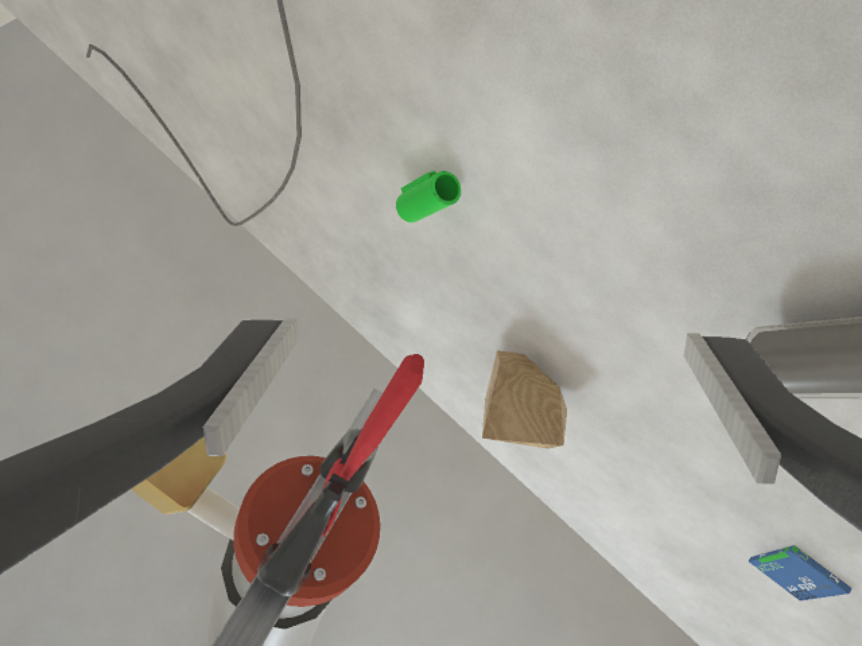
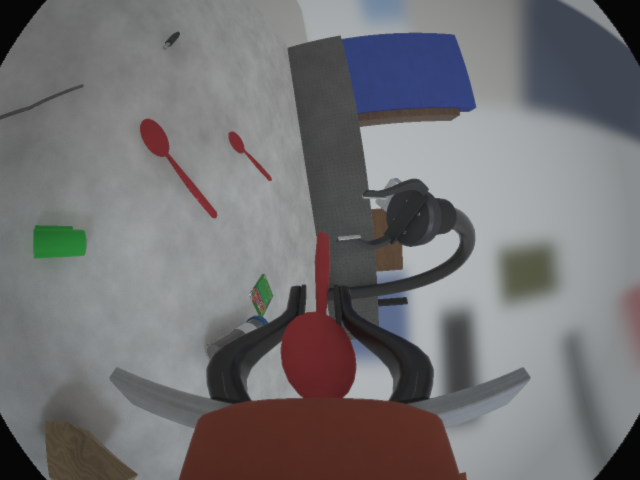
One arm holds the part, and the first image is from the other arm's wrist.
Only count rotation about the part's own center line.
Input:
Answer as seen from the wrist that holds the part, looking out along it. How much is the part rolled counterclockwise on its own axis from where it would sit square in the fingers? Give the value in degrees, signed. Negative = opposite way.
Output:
-21
